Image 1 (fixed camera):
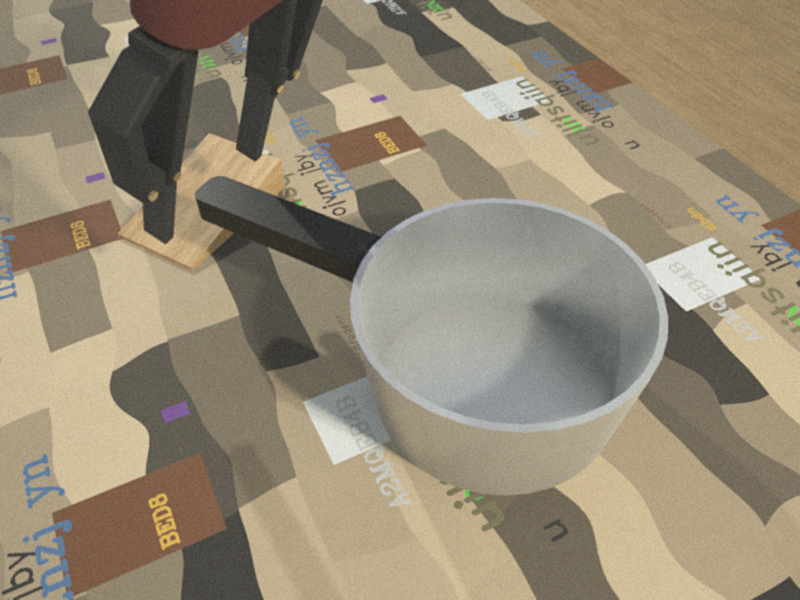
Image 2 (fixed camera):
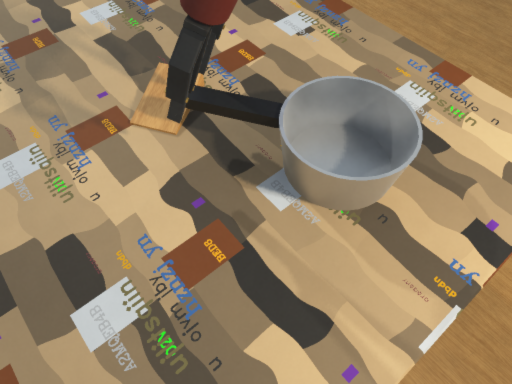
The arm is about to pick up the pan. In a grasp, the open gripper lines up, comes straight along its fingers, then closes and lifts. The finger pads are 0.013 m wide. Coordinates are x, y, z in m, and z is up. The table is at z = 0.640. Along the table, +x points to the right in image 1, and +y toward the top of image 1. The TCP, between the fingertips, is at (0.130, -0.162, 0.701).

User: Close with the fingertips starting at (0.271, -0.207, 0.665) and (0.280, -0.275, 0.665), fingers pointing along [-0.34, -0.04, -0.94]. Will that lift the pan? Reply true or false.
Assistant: false
